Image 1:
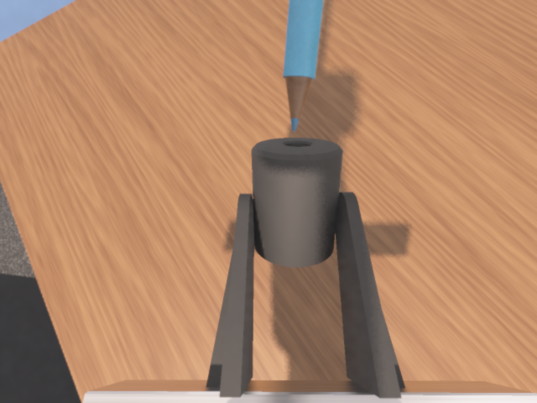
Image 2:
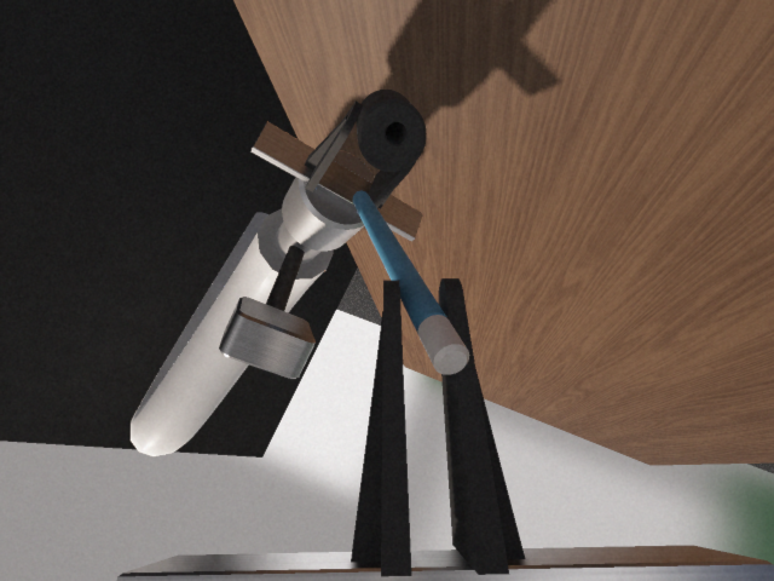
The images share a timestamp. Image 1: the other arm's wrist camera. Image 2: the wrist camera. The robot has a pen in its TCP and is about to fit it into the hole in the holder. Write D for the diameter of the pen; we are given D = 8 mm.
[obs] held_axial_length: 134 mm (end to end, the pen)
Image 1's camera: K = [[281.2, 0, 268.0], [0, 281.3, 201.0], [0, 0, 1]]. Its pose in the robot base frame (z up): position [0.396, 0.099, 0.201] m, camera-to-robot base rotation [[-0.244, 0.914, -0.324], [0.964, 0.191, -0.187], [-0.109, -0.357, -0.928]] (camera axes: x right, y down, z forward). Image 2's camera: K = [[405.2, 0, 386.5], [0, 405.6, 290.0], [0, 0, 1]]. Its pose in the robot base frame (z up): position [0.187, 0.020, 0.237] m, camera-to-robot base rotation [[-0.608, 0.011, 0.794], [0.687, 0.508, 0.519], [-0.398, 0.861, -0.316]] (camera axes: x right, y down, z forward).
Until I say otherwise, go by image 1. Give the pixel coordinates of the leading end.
[293, 131]

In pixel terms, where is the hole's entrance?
[297, 143]

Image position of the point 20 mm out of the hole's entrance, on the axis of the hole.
[299, 86]

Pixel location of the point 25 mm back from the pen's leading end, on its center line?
[304, 23]

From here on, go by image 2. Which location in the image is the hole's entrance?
[396, 133]

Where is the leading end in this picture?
[357, 192]

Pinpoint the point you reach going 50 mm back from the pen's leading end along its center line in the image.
[376, 226]

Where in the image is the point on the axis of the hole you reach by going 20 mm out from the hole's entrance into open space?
[401, 142]

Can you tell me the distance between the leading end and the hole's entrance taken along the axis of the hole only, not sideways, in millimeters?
10 mm

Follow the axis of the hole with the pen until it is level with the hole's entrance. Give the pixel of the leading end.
[356, 185]

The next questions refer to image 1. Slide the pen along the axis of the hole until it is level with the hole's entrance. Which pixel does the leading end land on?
[292, 166]

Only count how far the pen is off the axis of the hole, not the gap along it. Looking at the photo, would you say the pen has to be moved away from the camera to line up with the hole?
Yes

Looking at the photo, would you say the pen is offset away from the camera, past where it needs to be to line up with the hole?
No

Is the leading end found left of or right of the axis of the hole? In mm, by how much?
left, 1 mm

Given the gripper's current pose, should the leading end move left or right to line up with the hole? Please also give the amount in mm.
right, 1 mm

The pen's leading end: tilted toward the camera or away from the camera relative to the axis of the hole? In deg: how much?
toward, 7 degrees
